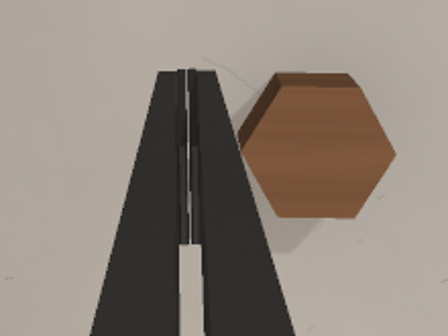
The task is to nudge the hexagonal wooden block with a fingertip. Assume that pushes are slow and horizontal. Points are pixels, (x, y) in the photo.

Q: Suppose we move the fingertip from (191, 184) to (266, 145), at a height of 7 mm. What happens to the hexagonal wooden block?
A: It slides, and turns clockwise by about 20° (seen from above).
